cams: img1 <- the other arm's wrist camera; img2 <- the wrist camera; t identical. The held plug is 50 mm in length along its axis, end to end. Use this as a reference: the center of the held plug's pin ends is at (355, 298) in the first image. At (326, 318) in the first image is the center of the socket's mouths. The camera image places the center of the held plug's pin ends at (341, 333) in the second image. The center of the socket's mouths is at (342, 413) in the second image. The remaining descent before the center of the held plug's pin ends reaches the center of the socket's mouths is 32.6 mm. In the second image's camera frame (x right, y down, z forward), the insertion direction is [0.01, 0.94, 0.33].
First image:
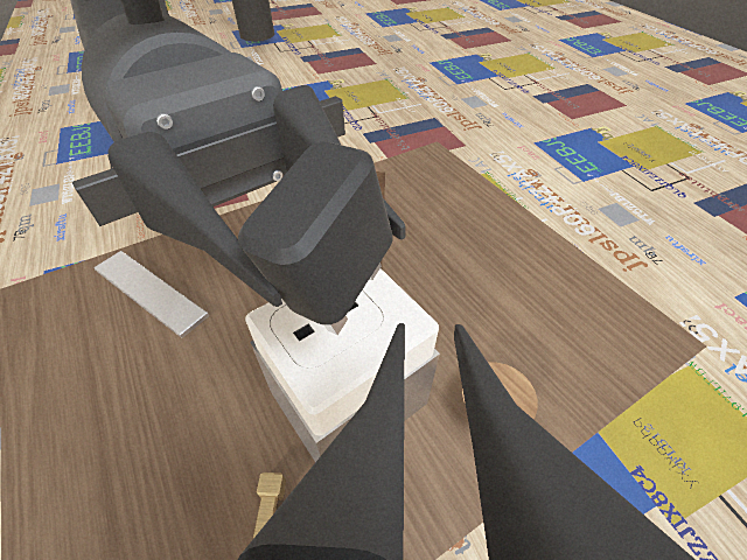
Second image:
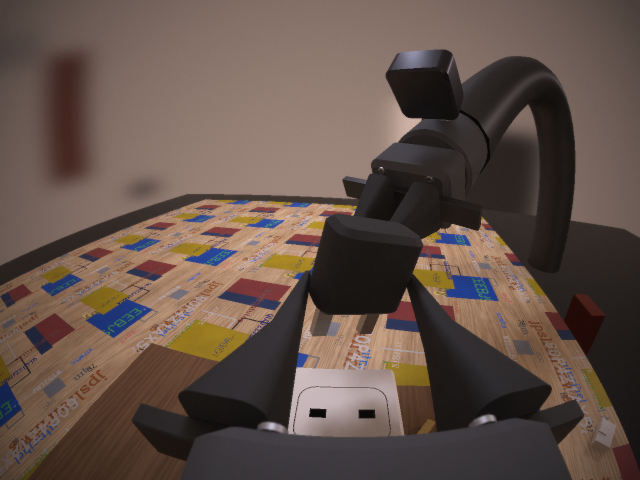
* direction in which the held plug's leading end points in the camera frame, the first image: [0.20, 0.53, 0.82]
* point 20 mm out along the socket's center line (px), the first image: (322, 288)
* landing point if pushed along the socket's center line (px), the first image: (358, 349)

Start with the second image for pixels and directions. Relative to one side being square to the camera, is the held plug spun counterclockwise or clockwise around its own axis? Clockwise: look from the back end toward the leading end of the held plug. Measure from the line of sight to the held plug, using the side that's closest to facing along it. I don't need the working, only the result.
counterclockwise

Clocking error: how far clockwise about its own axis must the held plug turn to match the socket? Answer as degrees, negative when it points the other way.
21.7

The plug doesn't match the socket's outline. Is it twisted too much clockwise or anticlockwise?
anticlockwise

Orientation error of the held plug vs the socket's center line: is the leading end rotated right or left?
left
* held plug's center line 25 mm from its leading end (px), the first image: (334, 254)
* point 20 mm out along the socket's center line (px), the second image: (344, 386)
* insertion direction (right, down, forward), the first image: [-0.01, 0.66, 0.76]

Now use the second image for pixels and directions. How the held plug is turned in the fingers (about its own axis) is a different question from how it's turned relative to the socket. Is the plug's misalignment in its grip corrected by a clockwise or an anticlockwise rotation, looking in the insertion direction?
Clockwise

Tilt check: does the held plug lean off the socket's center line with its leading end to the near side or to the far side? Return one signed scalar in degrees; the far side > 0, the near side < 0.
0.6

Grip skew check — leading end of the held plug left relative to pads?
yes
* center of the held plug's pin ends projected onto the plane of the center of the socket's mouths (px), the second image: (339, 382)

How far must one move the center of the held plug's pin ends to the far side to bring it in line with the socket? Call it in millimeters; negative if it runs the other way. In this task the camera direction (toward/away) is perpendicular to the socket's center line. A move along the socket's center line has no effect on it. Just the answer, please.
-20
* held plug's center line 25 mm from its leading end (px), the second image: (358, 285)

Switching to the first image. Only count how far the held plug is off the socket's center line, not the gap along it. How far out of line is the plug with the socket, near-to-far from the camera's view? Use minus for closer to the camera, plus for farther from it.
-16 mm

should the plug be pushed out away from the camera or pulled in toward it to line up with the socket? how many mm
pushed out away from the camera, 16 mm

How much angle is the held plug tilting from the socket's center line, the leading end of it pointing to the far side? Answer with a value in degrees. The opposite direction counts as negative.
6.5
